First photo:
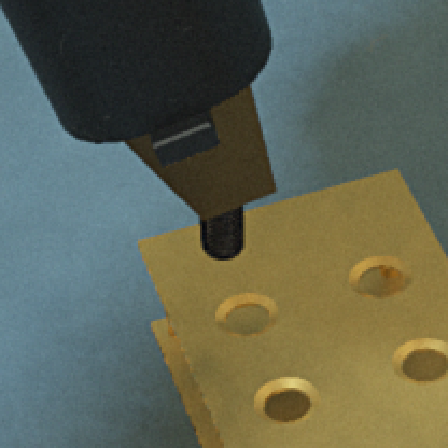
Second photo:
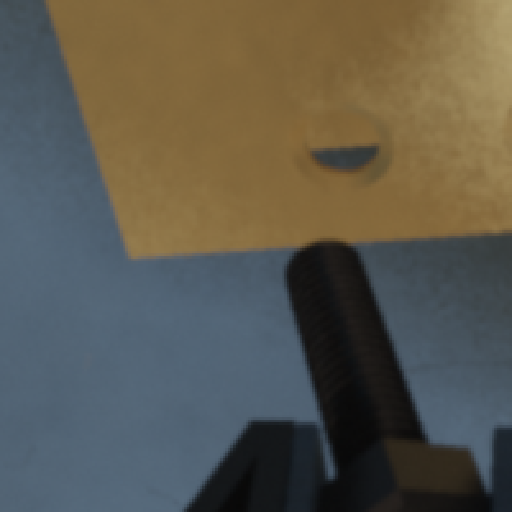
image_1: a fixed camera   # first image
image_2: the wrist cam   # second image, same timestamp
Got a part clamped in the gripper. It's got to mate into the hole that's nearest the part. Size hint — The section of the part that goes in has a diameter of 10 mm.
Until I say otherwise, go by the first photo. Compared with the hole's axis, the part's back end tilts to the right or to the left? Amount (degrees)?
Right, 3°
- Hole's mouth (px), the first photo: (247, 315)
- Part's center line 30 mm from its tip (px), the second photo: (378, 447)
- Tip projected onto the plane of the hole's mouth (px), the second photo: (341, 166)
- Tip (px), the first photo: (222, 242)
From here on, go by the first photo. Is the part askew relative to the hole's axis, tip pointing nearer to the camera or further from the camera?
Further
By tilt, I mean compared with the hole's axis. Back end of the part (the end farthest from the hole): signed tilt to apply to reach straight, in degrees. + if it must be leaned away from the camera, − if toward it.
17°
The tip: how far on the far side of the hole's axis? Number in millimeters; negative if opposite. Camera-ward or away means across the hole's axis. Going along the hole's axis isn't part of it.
0
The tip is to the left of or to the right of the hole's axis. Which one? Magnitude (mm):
Left, 3 mm
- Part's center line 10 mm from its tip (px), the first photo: (221, 218)
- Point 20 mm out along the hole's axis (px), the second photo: (324, 235)
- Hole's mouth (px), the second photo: (341, 147)
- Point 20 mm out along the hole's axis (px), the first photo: (238, 249)
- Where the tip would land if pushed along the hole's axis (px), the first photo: (233, 317)
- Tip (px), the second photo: (323, 270)
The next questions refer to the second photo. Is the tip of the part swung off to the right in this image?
No.
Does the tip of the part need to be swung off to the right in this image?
Yes.
